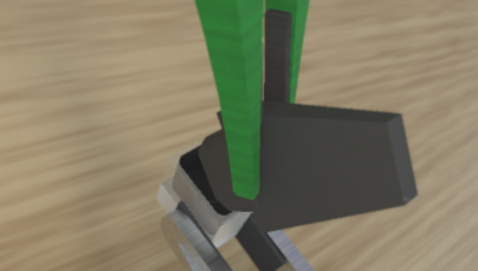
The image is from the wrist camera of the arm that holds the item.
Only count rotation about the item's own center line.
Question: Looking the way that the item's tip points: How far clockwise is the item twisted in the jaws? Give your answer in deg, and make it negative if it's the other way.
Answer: 12
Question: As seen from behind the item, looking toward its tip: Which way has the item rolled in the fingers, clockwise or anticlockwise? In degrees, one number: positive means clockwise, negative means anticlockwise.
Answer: 12
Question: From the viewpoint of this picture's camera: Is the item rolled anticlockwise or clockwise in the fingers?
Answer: clockwise
